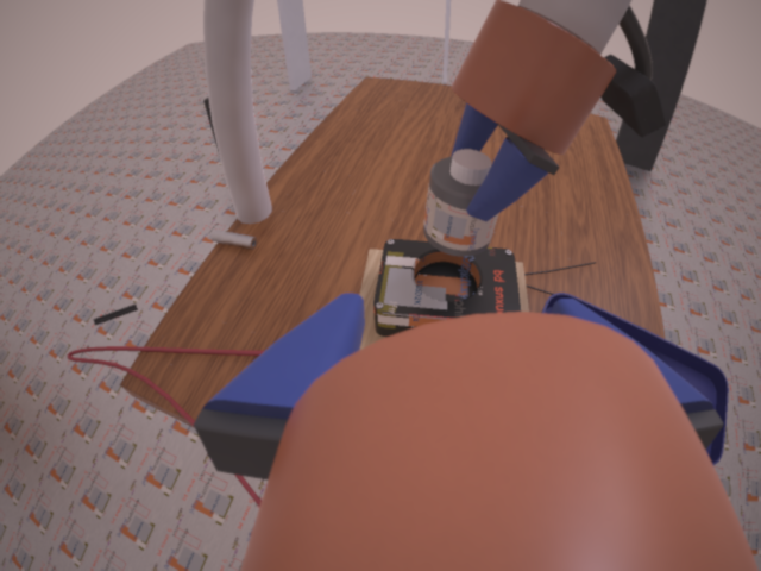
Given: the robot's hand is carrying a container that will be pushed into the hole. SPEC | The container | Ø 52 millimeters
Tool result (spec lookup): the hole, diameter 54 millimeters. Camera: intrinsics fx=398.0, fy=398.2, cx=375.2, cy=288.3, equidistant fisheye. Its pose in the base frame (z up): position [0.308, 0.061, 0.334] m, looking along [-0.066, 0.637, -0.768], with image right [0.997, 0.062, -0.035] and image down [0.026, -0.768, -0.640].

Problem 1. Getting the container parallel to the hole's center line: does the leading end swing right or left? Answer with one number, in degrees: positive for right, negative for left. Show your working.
Leading end at [457, 233]
50 mm back along its center line: [468, 179]
If it were straight, that would be at [464, 179]
The difference has a component of 3.7 px right
At about 1.48 px/mm, that's 3.7 / 1.48 = 2.5 mm
Its top leans asin(2.5 / 50) = 3° that way, so its leading end points left
Answer: 3
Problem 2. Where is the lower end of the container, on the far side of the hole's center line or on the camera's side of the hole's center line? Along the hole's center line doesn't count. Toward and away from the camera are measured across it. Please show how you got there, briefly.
Leading end at [457, 233], hole at [447, 273]
Gap along the axis ≈ 34.7 mm
Pushed straight in, it lands at [452, 265]
Its miss has a component of 9.1 px away from the camera
Scale that way ≈ 0.9 px/mm
Offset = 9.1 / 0.9 = 10.1 mm
Answer: far side
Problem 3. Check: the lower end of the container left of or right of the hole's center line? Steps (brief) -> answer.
Leading end at [457, 233], hole at [447, 273]
Gap along the axis ≈ 34.7 mm
Pushed straight in, it lands at [452, 265]
Its miss has a component of 3.8 px right
Scale that way ≈ 1.23 px/mm
Offset = 3.8 / 1.23 = 3.1 mm
Answer: right
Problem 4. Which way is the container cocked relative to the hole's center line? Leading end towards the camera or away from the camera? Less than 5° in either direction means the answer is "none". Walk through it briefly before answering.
If it were straight, the container would be seen about 48° from end-on
It's seen about 49° from end-on
Its top leans 49 - 48 = 1° away from the camera, so its leading end points towards the camera
Answer: none
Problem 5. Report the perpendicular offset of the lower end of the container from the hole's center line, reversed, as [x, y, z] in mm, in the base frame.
[-4.7, -9.4, 0.0]
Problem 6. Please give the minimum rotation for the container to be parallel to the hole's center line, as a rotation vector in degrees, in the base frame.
[1, -3, 0]
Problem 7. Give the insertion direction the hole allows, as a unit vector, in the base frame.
[0.00, 0.00, -1.00]
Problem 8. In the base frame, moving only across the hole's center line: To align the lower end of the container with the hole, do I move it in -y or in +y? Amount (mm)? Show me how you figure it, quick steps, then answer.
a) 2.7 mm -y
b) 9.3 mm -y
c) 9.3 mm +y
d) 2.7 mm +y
Move right ≈ -3.1 mm, along [0.98, -0.17, 0.00]
Move away from the camera ≈ -10.0 mm, along [0.17, 0.98, 0.00]
y: -3.1 × -0.17 + -10.0 × 0.98 = -9.3 mm
Answer: b
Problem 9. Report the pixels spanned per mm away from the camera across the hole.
0.9
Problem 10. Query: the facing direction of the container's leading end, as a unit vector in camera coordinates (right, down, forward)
[-0.02, 0.64, 0.76]
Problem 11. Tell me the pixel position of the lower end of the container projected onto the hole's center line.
[451, 242]
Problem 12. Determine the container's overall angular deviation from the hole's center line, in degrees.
3°
